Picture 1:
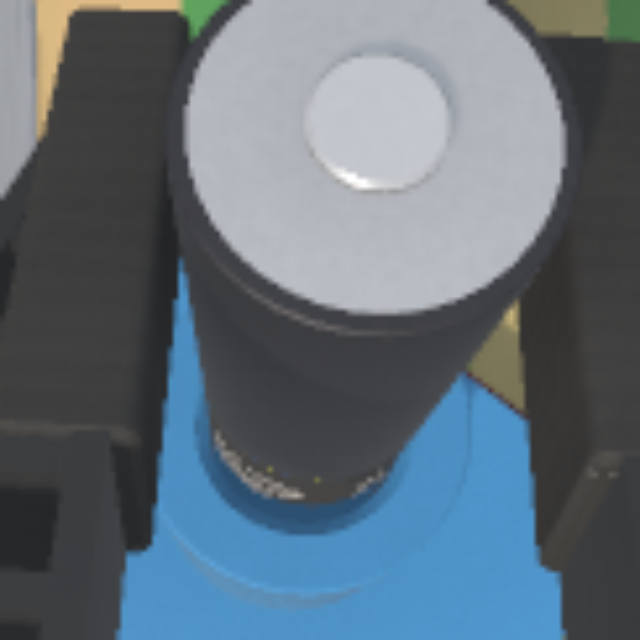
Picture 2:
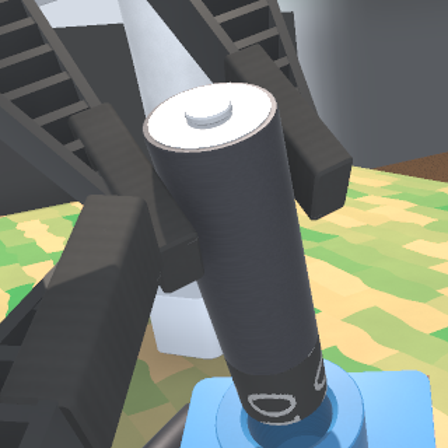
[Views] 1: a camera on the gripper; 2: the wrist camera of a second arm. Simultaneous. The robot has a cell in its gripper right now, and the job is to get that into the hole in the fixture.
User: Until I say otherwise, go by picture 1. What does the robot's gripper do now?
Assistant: It's lined up and straight, so push it straight in.
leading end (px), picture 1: (309, 404)
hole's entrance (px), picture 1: (306, 424)
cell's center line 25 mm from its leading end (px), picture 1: (324, 346)
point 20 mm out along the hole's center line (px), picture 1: (316, 386)
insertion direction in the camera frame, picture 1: [0.00, 0.30, 0.95]
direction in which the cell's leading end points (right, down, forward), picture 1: [0.01, 0.29, 0.96]
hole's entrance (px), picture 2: (288, 411)
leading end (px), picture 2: (283, 388)
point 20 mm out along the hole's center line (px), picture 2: (275, 361)
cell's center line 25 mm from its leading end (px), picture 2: (264, 316)
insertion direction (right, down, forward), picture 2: [0.11, 0.66, 0.75]
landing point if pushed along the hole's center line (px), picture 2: (289, 412)
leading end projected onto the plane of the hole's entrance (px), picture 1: (305, 422)
